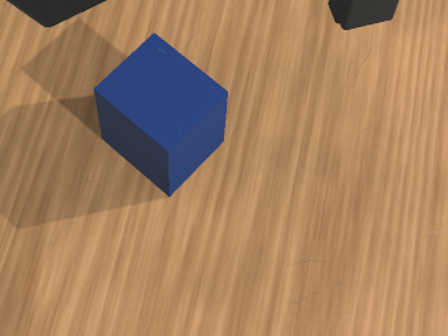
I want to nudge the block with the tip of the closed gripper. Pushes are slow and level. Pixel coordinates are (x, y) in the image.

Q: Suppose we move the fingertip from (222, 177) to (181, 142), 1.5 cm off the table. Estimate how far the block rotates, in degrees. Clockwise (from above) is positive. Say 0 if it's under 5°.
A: 0
